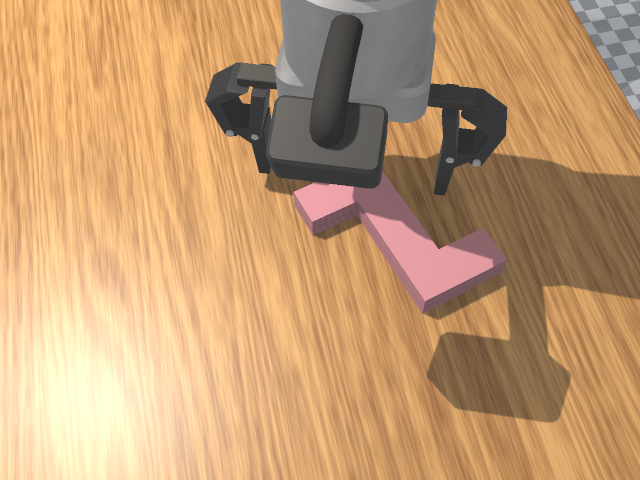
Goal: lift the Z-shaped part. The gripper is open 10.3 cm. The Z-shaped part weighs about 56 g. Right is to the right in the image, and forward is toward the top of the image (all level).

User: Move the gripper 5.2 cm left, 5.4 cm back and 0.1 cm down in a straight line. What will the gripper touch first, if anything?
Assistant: The Z-shaped part
